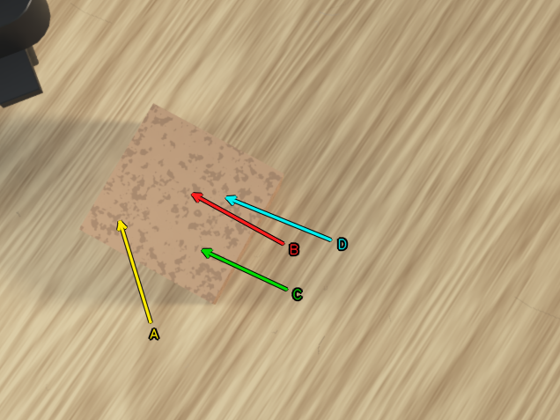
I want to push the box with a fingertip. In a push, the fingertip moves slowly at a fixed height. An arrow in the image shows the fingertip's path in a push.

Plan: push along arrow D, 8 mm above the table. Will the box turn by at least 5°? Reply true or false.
true
